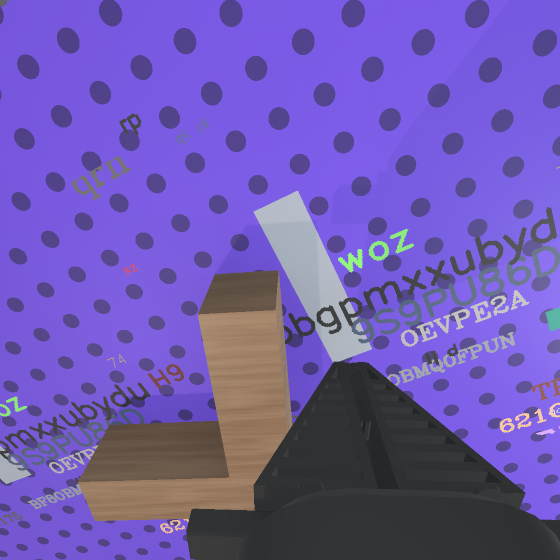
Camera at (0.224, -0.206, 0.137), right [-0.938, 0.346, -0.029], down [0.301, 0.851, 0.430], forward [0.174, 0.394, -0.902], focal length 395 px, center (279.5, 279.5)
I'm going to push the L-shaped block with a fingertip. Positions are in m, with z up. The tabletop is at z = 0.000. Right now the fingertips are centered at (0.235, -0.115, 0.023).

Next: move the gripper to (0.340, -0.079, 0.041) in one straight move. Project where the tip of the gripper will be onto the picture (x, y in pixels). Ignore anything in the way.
(123, 538)

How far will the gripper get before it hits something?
About 0.021 m
